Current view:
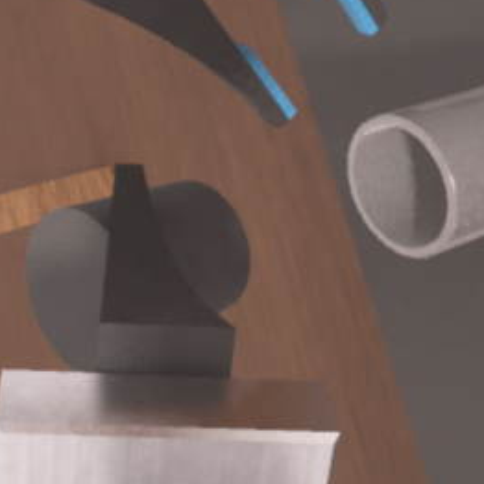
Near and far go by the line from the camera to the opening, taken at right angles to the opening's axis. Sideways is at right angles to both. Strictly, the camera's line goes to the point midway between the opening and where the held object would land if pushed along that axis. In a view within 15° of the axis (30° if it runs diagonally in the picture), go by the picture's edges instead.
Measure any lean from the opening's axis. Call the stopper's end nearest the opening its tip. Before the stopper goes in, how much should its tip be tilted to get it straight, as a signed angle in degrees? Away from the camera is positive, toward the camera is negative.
-16°
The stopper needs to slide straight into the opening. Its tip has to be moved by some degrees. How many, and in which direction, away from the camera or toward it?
16 degrees, toward the camera.
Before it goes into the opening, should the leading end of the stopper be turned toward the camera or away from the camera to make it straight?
toward
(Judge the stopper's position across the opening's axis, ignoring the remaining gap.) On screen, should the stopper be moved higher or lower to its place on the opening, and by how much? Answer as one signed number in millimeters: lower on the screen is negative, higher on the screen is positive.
-1.2 mm
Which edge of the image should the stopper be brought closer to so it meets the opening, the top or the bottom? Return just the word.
bottom
